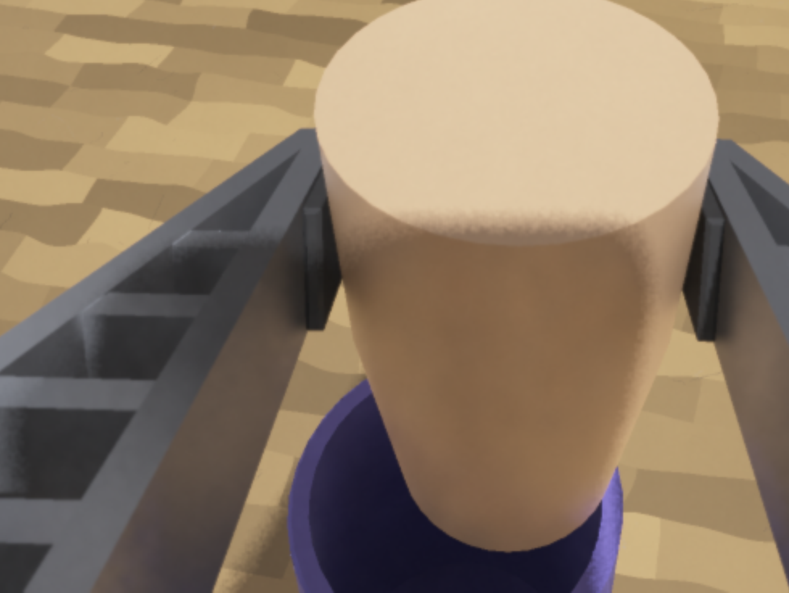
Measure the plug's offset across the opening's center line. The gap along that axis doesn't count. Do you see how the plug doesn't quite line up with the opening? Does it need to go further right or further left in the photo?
It needs to go further left.
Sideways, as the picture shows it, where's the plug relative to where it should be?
Too far right
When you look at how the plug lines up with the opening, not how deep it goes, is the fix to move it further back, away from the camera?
No
